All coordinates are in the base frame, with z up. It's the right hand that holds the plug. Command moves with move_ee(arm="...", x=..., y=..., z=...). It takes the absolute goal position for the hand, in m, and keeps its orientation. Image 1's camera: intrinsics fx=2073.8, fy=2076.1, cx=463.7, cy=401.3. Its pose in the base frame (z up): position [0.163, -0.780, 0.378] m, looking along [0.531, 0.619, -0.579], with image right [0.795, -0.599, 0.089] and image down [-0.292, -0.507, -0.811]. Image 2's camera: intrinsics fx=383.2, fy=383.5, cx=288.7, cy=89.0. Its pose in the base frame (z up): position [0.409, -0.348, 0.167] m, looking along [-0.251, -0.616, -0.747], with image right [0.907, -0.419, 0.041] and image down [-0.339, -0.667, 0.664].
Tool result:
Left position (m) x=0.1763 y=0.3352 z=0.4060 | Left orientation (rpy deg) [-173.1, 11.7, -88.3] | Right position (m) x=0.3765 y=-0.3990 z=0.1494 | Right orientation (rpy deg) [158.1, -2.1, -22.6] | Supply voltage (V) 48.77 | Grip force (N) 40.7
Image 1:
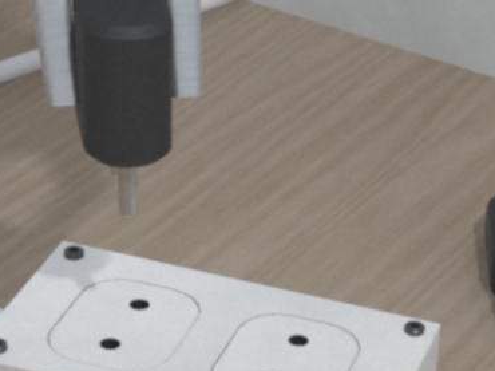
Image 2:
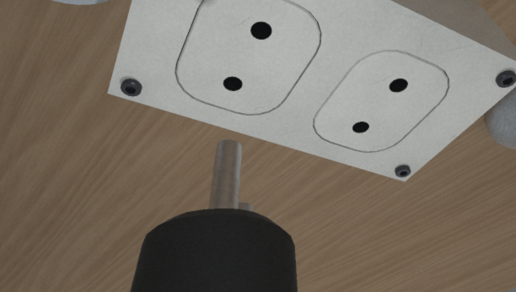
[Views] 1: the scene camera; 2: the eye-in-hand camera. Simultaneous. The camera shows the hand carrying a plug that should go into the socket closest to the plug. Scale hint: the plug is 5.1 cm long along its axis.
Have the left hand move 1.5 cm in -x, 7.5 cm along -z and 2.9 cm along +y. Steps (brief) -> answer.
Now at x=0.1763 y=0.3352 z=0.4060
Move by x=-0.0150 y=0.0290 z=-0.0750
x: 0.1763 - 0.0150 = 0.1613
y: 0.3352 + 0.0290 = 0.3642
z: 0.4060 - 0.0750 = 0.3310
So: move_ee(arm="left", x=0.1613, y=0.3642, z=0.3310)
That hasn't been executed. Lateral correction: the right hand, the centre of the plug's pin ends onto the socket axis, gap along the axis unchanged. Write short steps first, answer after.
Now at x=0.3765 y=-0.3990 z=0.1494
Move by x=0.0000 y=-0.0004 z=0.0000
x: 0.3765 + 0.0000 = 0.3765
y: -0.3990 - 0.0004 = -0.3994
z: 0.1494 + 0.0000 = 0.1494
So: move_ee(arm="right", x=0.3765, y=-0.3994, z=0.1494)
